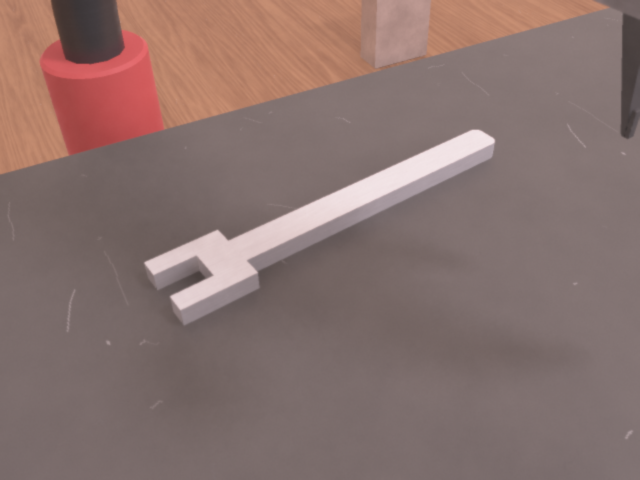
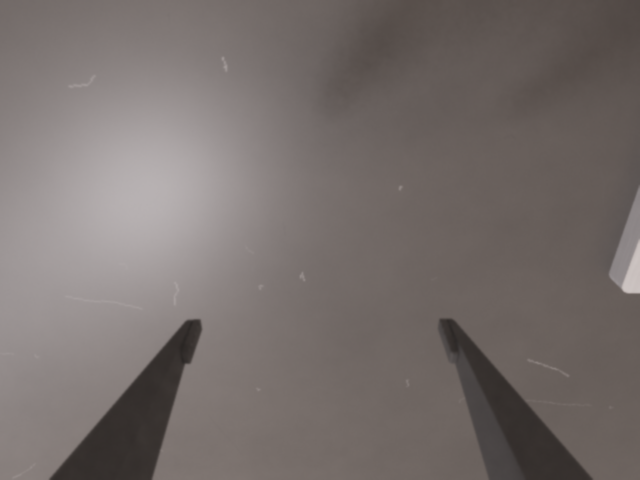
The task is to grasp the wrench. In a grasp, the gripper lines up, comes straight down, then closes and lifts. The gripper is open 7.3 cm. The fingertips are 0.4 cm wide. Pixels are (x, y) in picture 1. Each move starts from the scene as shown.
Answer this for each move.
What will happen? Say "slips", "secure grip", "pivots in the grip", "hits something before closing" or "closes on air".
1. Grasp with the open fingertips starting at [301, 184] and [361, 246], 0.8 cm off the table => secure grip
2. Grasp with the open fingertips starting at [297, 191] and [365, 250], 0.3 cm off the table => secure grip
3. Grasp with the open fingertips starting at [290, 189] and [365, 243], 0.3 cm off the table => secure grip
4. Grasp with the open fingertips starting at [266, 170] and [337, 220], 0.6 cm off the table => hits something before closing
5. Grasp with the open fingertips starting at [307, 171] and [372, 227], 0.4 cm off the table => secure grip
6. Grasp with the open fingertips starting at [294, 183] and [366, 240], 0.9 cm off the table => secure grip
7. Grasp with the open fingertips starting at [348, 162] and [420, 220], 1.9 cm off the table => closes on air
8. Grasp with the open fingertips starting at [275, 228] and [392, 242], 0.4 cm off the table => pivots in the grip
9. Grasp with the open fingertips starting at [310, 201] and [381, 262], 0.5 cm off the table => secure grip
